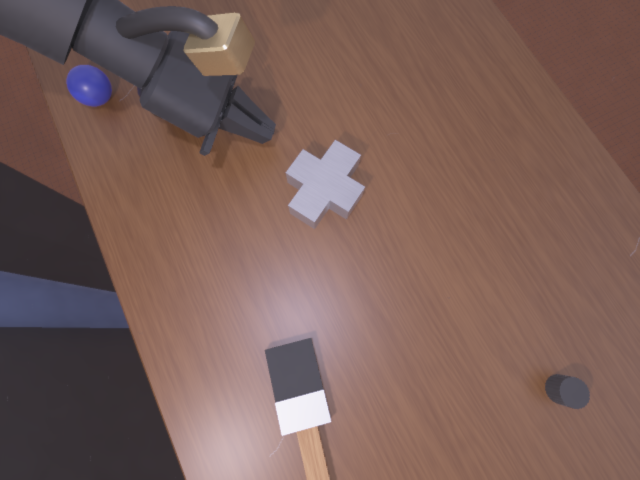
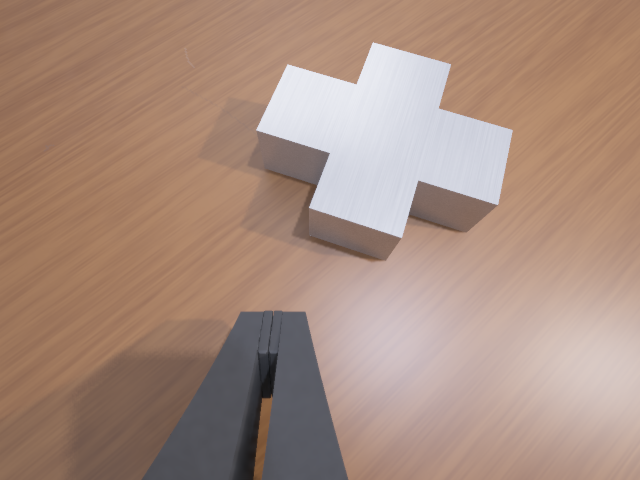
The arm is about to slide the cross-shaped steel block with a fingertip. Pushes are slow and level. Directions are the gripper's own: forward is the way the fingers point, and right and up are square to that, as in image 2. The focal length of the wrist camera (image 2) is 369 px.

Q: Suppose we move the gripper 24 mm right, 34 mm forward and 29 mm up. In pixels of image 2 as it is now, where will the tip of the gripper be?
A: (351, 192)

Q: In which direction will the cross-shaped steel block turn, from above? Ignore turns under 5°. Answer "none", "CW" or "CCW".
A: none
